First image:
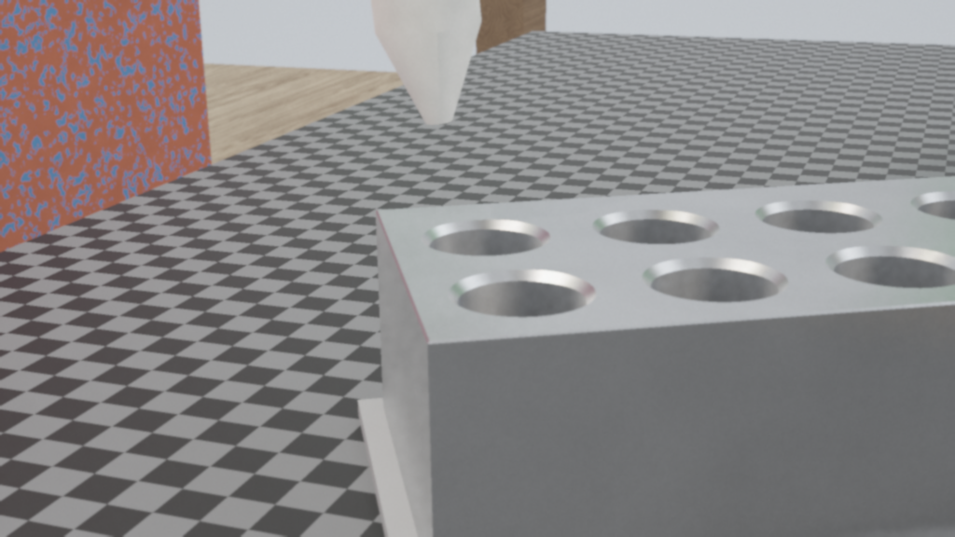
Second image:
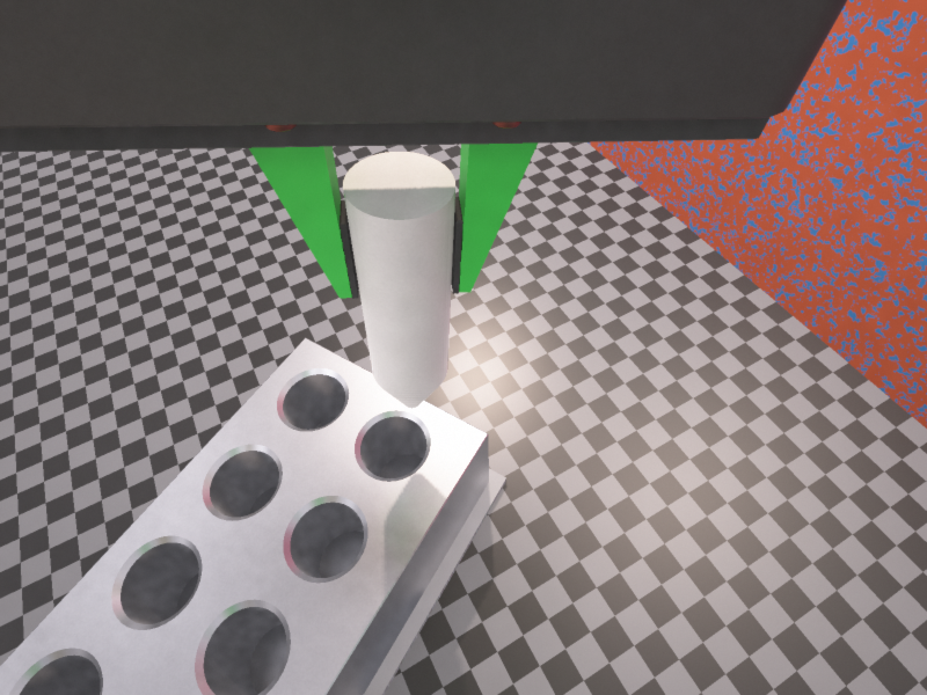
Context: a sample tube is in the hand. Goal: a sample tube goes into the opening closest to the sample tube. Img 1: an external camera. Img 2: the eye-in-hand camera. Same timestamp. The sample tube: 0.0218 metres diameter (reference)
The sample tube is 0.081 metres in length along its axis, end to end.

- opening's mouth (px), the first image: (485, 237)
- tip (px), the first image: (438, 122)
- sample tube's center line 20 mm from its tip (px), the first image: (427, 24)
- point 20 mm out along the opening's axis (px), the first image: (484, 143)
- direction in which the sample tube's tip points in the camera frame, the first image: [0.11, 0.96, 0.27]
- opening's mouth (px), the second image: (392, 444)
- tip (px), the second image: (412, 401)
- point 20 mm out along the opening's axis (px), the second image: (383, 418)
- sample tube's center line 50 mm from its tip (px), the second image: (406, 293)
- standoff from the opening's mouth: 23.6 mm
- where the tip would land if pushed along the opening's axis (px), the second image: (420, 433)
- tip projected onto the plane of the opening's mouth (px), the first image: (441, 231)

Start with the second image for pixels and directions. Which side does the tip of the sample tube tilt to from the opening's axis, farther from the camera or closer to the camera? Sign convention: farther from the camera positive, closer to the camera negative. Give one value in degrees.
-1

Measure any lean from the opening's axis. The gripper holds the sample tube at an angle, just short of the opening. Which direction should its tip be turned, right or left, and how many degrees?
Right, 6 degrees

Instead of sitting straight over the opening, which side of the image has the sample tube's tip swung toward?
Left

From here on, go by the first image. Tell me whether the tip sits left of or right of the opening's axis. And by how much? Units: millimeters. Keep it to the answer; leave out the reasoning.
left, 9.3 mm

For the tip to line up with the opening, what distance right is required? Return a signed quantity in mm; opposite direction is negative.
9.3
